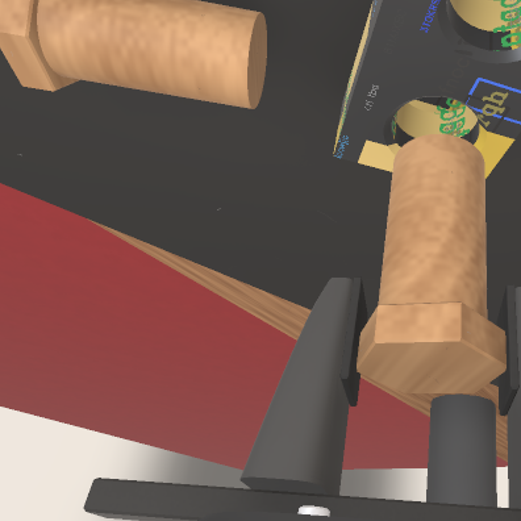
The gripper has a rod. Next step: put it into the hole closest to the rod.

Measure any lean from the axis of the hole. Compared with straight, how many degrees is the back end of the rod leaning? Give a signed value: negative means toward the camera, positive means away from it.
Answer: -3°
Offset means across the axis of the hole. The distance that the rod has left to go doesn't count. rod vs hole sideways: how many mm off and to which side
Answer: 1.6 mm, right
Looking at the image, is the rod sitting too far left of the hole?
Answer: No
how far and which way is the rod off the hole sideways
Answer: 1.6 mm right
